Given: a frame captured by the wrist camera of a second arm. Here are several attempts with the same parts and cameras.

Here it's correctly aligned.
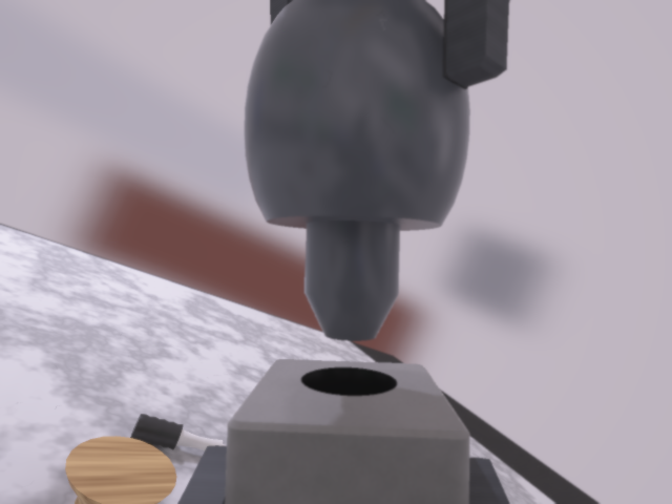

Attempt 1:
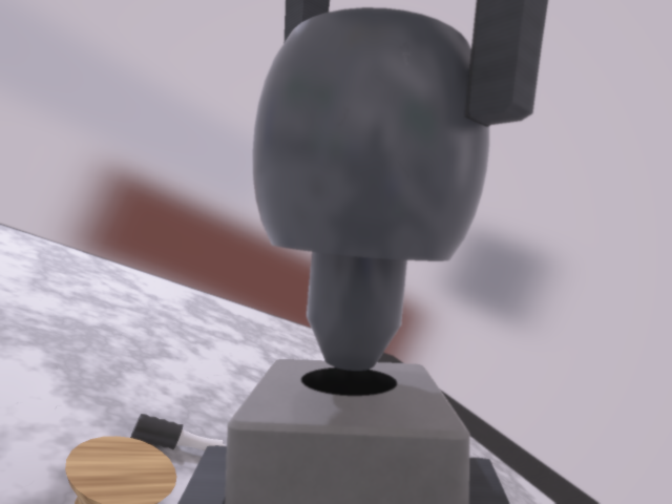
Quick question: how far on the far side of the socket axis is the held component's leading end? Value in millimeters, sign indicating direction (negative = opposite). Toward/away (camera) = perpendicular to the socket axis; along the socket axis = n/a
0.1
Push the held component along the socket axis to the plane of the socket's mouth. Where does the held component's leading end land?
x=349, y=379

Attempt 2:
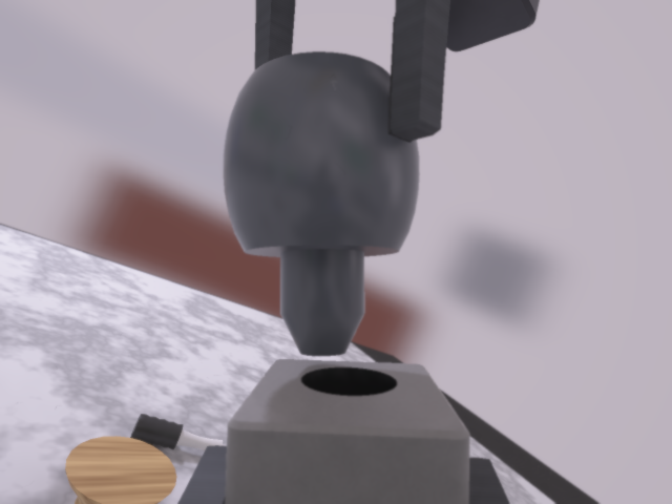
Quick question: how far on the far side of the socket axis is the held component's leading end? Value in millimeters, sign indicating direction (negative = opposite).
9.1
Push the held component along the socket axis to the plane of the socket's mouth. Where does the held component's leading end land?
x=322, y=367

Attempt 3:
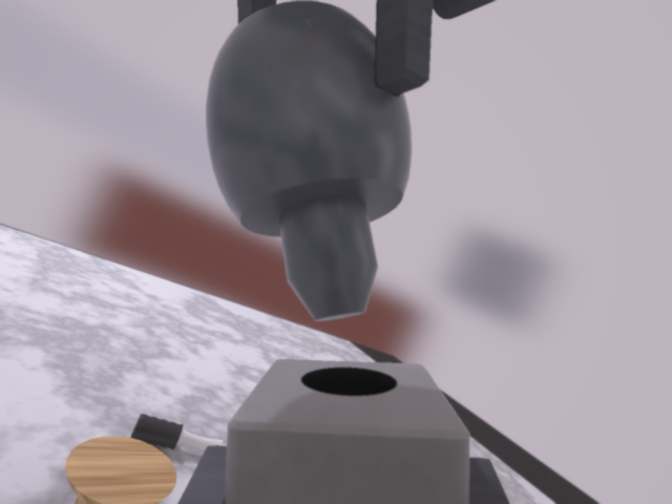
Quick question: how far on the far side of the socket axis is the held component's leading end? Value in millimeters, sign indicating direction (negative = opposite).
0.2
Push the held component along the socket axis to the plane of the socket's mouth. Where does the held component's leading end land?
x=338, y=379

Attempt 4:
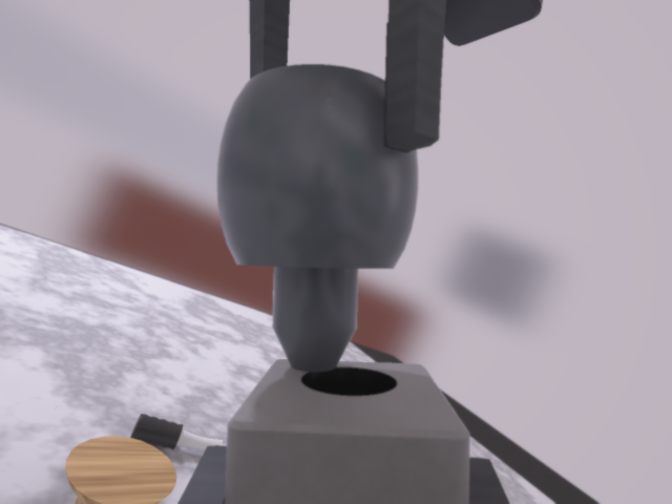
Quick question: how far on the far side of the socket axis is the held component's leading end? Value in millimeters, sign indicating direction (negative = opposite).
9.8
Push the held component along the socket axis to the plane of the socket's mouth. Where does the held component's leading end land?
x=313, y=366

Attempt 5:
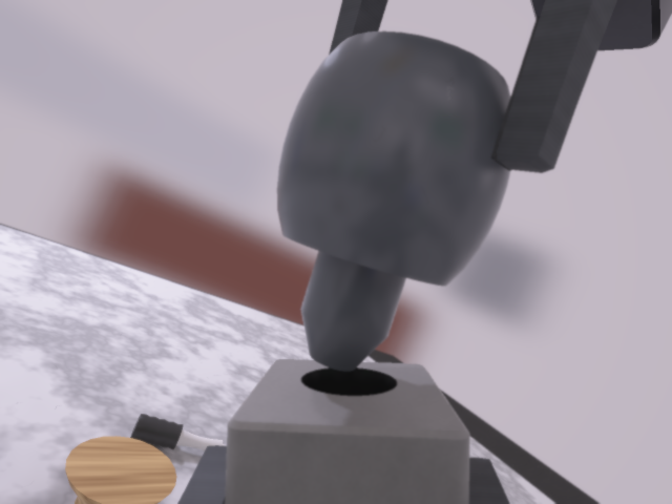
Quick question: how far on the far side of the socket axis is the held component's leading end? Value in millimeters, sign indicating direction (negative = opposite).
3.8
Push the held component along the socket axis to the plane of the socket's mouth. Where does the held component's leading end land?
x=332, y=374

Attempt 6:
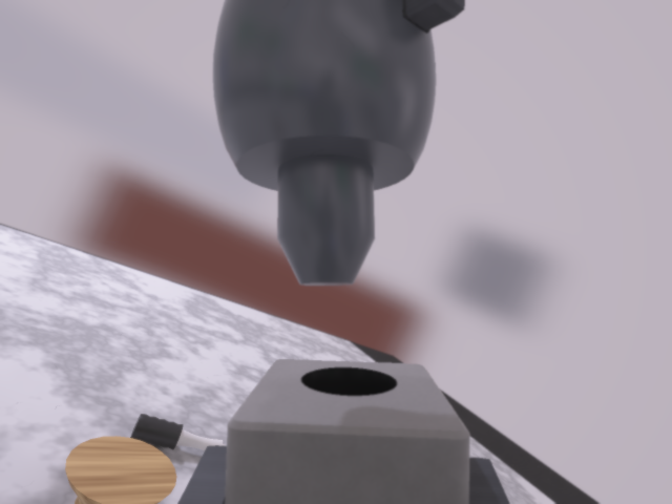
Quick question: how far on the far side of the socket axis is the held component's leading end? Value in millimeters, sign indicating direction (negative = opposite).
-4.2
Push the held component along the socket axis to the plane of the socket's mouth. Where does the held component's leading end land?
x=323, y=385

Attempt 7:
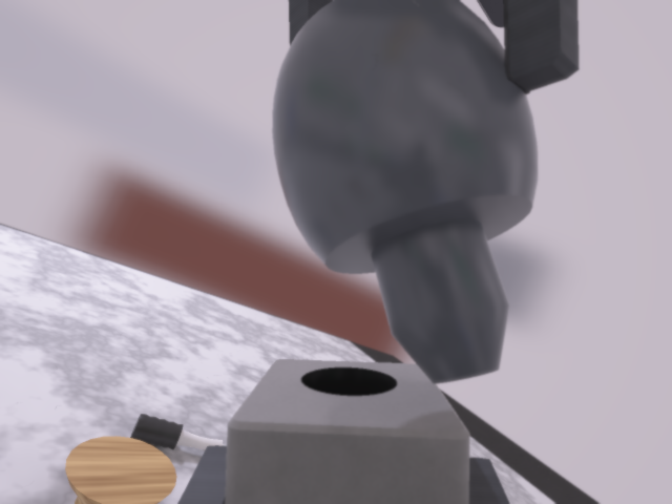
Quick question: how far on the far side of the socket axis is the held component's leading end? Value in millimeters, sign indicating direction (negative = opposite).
-16.2
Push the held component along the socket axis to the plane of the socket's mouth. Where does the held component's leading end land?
x=464, y=419
